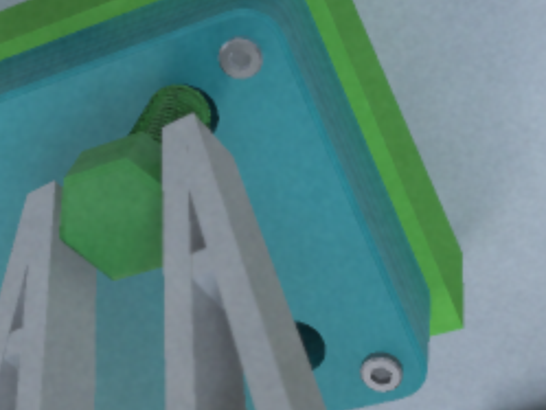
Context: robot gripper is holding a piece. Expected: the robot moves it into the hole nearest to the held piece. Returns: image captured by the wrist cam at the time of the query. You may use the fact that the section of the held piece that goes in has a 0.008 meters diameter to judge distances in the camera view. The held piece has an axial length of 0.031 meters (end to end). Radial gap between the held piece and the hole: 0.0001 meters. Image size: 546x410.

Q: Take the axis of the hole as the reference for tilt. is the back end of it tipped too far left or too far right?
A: left

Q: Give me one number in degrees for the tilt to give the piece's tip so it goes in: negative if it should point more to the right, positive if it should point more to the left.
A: +2°

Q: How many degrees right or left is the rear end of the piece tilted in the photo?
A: 2° left.

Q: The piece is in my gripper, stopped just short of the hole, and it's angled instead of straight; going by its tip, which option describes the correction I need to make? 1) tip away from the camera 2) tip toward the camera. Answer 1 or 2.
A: 2

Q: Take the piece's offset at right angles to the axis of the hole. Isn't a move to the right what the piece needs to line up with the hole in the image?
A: Yes

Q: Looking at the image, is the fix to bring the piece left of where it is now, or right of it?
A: The fix is to bring it right.

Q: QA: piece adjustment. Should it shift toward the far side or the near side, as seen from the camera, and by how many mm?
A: Far side, 1.2 mm

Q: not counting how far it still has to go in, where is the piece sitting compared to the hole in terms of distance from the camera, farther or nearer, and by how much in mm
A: nearer, 1.2 mm
